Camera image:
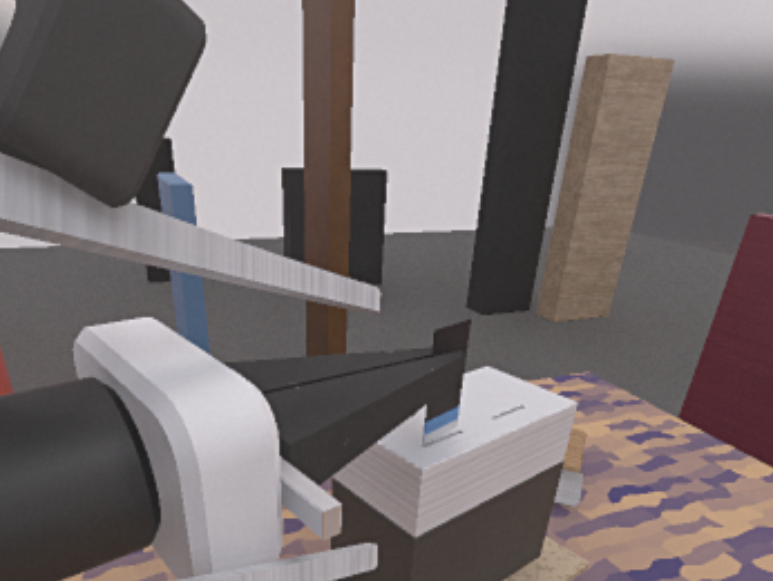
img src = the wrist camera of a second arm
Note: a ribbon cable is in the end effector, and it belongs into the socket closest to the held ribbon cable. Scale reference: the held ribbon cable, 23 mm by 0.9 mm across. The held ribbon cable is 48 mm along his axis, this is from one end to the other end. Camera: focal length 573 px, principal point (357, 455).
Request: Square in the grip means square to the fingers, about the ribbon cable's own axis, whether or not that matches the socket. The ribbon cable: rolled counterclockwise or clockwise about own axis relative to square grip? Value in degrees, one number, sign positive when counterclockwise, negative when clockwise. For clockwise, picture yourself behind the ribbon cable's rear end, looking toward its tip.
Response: 6
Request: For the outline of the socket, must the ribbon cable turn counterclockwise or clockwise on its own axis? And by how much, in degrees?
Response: 6° clockwise
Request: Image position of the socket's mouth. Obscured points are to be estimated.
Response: (442, 438)
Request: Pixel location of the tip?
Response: (440, 434)
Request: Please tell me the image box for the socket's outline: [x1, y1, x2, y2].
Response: [420, 429, 463, 447]
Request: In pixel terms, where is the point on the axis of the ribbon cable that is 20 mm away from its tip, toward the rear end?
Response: (445, 391)
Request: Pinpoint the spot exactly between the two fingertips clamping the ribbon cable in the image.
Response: (458, 360)
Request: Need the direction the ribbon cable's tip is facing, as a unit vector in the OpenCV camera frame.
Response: [-0.03, 0.86, 0.51]
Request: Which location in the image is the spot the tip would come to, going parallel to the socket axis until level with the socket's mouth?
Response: (439, 439)
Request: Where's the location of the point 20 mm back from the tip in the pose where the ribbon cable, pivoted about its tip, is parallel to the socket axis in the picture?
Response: (445, 391)
